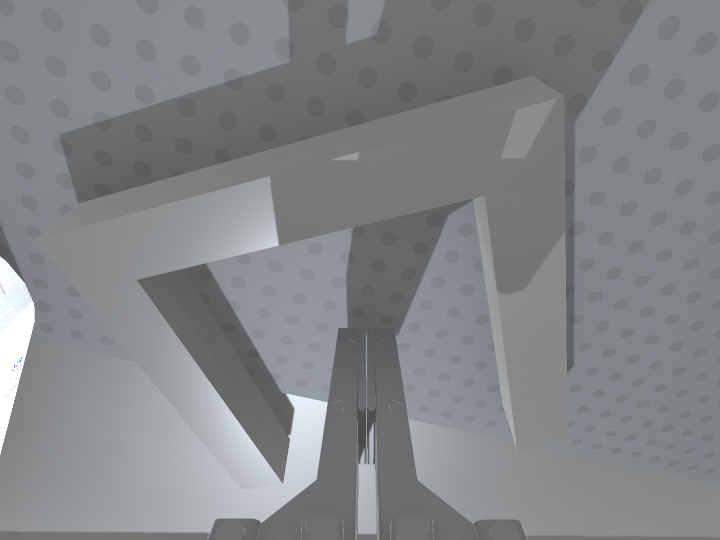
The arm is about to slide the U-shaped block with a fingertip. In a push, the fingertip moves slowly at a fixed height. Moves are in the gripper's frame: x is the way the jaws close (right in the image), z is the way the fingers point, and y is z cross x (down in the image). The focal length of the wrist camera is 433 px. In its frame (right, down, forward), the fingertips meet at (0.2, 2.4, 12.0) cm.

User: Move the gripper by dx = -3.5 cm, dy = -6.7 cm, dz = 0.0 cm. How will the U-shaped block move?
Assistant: It slides along with almost no turn.
